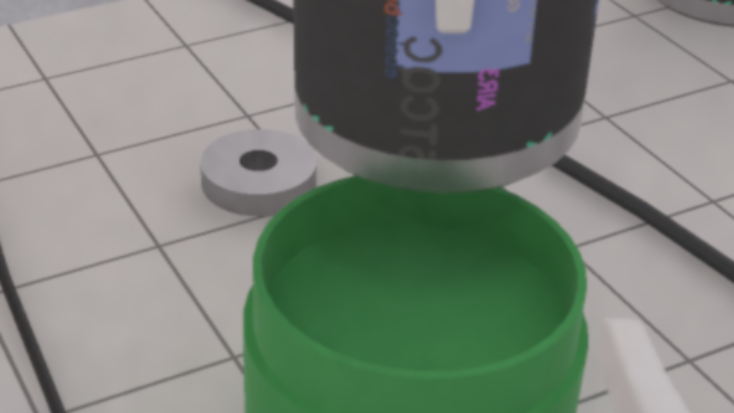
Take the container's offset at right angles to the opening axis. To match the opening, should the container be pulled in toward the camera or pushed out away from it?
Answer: Pulled in
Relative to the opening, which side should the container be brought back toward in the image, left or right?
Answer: Left
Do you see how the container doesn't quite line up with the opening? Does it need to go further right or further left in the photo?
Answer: It needs to go further left.
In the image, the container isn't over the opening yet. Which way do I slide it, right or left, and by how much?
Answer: Left, 1.1 mm
